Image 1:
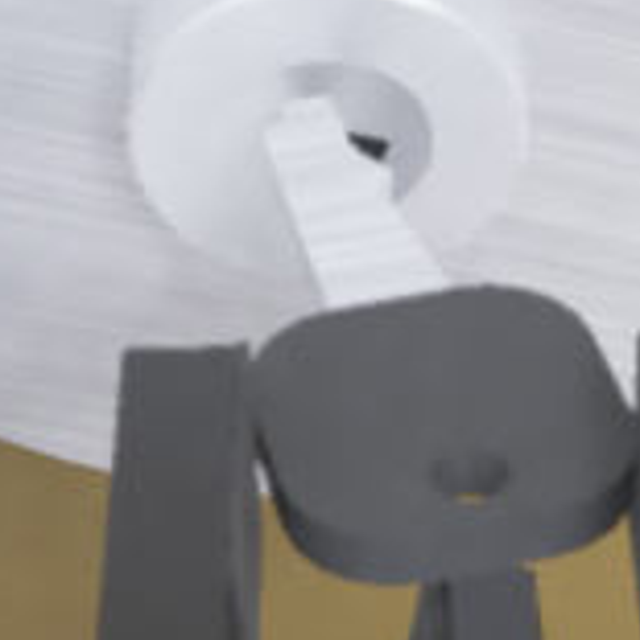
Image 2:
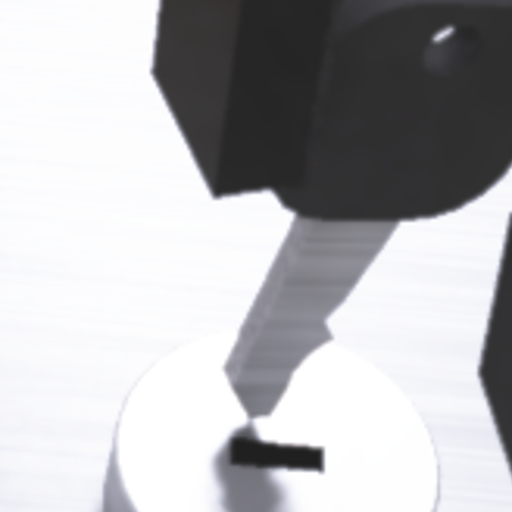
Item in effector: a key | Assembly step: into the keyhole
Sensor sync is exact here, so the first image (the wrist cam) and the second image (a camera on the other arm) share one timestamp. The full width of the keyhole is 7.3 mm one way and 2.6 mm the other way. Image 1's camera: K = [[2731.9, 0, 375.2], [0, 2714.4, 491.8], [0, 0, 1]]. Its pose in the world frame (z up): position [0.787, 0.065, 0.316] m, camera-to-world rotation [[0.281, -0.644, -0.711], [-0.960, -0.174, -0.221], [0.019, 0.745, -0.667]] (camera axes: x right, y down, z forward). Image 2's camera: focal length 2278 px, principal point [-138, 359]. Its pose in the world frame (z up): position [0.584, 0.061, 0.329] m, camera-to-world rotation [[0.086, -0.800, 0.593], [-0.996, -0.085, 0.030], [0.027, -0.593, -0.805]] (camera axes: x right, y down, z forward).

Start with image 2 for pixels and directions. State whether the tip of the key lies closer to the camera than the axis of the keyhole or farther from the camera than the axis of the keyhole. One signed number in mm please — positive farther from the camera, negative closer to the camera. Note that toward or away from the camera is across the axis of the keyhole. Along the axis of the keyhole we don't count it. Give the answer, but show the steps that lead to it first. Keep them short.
Image 2: leading end at [253, 406], keyhole at [277, 455]
Image 1: leading end at [310, 115], keyhole at [327, 143]
Let g be the gap along the axis, d the offset away from image 2's camera, and s the offset to the right in image 2
s ≈ -2.7 mm
In image 2 it looks 3.0 mm out along the axis: 0.59 g + 0.81 d + 0.01 s = 3.0
In image 1 it looks -1.7 mm out along the axis: 0.65 g - 0.65 d + 0.38 s = -1.7
Solving: g = 1.6 mm, d = 2.6 mm
Final answer: 2.6

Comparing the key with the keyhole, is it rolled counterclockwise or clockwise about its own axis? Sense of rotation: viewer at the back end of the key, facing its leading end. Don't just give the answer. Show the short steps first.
Across its leading end, its midline runs from [241, 406] to [266, 406]
Matched to the keyhole, that would run from [240, 403] to [267, 409]
So it's rolled about 18° counterclockwise
Final answer: counterclockwise

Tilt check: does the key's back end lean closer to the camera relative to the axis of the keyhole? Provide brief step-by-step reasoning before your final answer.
If it were straight, the key would be seen about 37° from end-on
It's seen about 49° from end-on
Its back end leans 49 - 37 = 12° farther from the camera, so its leading end points closer to the camera
Final answer: no

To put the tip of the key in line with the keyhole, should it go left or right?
right

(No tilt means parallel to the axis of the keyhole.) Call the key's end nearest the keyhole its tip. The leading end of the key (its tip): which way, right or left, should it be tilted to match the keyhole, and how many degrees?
Right, 8°

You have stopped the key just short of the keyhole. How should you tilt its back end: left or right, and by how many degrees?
Left, 8°
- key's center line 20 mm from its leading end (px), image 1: [393, 315]
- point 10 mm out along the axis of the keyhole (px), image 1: [329, 255]
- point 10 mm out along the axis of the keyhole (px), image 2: [301, 376]
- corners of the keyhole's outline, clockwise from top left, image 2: [228, 436], [326, 446], [326, 474], [228, 465]
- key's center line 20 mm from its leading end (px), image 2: [353, 210]
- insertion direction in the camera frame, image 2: [-0.03, 0.59, 0.80]
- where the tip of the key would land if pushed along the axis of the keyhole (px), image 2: [250, 418]
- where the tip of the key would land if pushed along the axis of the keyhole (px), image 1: [310, 97]

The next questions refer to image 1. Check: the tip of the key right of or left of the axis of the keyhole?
left
